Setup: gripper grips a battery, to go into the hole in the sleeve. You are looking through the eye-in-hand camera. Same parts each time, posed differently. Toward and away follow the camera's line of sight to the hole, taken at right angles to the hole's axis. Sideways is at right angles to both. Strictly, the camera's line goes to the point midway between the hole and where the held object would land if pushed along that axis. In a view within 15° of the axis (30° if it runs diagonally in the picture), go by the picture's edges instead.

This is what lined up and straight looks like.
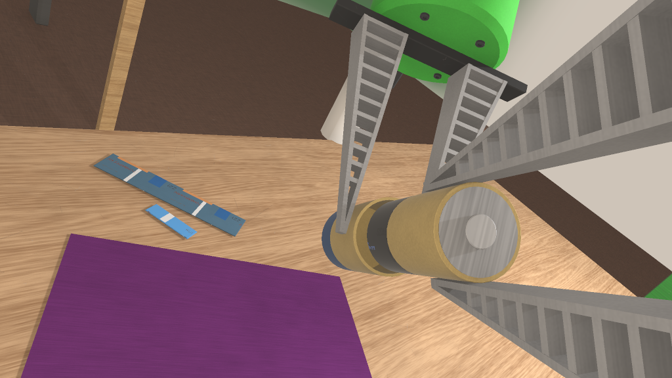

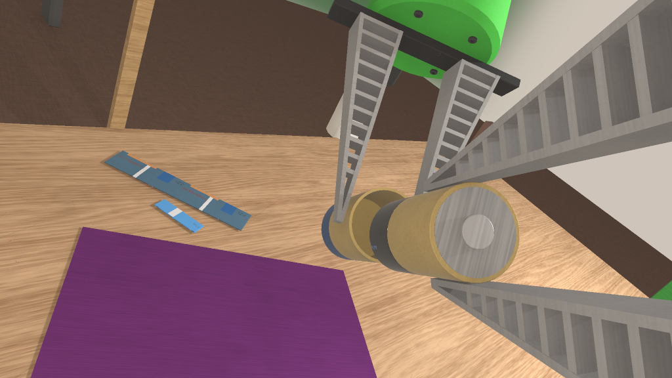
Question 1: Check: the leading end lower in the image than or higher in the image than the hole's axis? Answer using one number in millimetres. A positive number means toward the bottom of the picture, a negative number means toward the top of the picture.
5.9

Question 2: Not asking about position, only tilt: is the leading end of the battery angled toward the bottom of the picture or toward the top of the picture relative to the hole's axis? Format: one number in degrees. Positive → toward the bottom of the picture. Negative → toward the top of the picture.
0

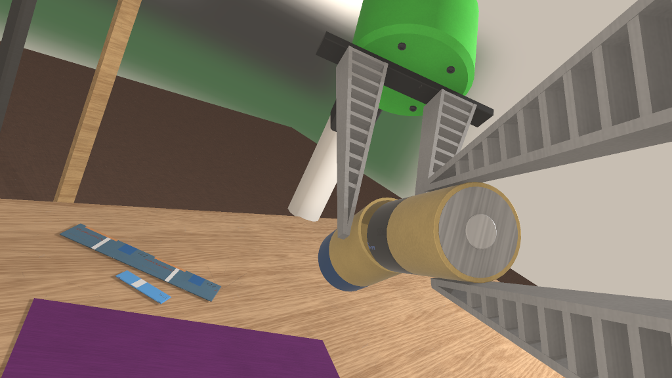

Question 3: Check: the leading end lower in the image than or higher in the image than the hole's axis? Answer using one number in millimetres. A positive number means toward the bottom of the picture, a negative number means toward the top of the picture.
2.3

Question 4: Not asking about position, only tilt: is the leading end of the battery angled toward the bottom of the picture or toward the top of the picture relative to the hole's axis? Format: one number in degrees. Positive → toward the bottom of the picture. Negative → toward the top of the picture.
-10

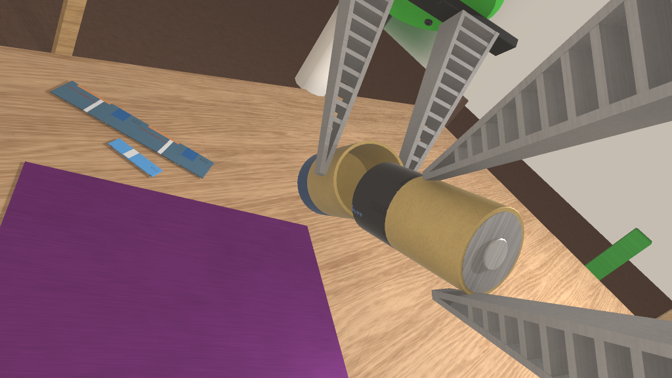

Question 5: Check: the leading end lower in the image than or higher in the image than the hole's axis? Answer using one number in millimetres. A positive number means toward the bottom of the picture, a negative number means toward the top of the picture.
7.8

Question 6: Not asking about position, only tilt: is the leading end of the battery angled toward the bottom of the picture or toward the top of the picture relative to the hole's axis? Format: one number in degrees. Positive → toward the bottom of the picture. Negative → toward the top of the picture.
-18

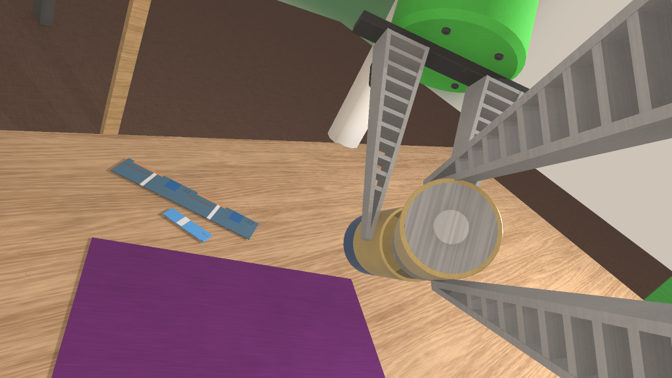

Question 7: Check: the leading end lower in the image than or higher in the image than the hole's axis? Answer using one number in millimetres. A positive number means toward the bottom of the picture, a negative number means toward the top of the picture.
0.6

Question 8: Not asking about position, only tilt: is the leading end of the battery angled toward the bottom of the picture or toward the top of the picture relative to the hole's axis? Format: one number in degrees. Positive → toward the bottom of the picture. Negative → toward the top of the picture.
5
